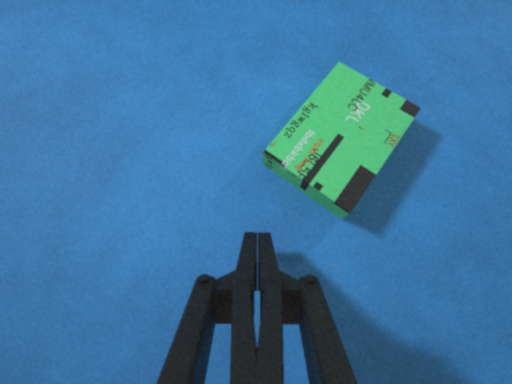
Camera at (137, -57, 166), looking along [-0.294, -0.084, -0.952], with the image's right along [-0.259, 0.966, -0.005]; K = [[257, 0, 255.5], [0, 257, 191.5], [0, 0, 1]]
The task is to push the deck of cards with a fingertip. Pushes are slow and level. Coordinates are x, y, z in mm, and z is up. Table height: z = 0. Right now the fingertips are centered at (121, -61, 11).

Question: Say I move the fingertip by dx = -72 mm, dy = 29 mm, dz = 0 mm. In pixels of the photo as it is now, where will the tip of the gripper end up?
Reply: (327, 150)

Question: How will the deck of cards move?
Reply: It slides along with almost no turn.
